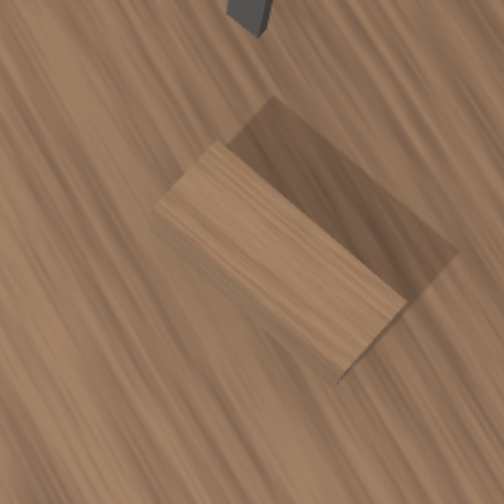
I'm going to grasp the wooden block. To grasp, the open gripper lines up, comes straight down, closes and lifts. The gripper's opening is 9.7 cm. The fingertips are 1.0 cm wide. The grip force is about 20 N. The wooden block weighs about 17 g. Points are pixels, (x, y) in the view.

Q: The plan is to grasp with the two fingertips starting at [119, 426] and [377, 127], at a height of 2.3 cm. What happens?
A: The fingers miss it, and close on air.
